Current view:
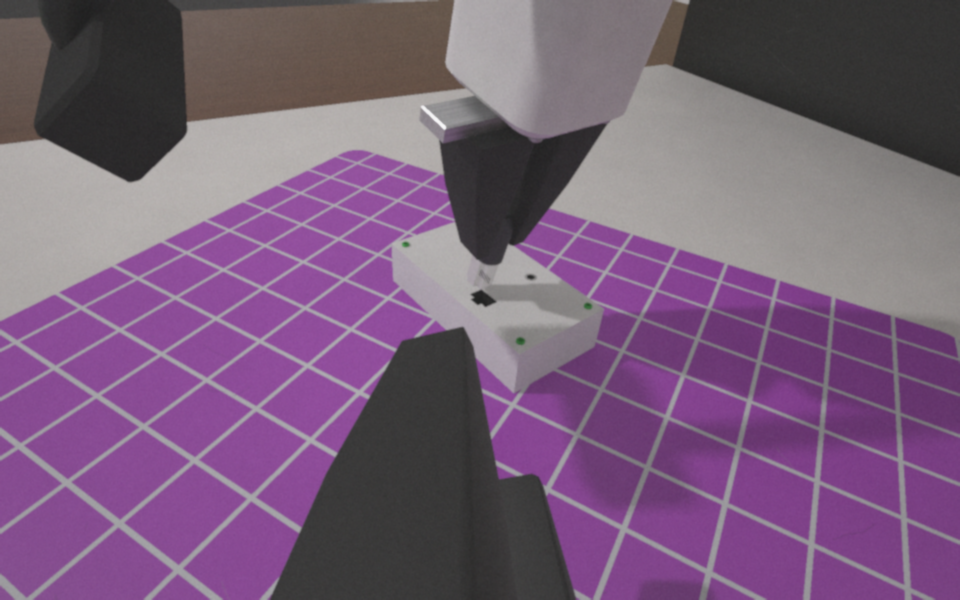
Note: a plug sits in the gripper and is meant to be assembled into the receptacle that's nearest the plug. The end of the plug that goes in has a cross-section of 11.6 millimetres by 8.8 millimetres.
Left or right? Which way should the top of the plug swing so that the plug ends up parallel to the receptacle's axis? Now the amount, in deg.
left, 12°
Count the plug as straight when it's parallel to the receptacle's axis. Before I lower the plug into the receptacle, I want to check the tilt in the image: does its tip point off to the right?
No
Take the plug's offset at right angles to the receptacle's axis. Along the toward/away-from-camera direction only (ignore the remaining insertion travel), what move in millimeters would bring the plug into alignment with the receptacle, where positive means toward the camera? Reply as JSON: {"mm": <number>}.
{"mm": 4.1}
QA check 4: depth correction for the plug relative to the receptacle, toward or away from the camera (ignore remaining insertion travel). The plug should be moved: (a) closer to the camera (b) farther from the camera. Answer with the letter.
a
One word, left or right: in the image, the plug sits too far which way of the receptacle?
left
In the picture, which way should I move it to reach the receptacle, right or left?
right
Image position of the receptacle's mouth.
(483, 298)
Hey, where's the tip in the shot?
(478, 281)
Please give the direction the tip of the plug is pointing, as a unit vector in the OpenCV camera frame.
[-0.26, 0.76, 0.59]
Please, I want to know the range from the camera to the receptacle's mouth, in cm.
26.6 cm
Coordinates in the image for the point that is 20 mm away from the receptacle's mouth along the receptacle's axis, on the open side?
(486, 264)
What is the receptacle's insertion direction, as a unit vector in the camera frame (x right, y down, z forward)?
[-0.06, 0.78, 0.62]
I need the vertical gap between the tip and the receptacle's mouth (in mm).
6.6 mm
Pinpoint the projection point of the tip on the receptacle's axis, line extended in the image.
(484, 287)
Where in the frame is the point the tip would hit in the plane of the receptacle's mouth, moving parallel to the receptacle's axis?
(477, 292)
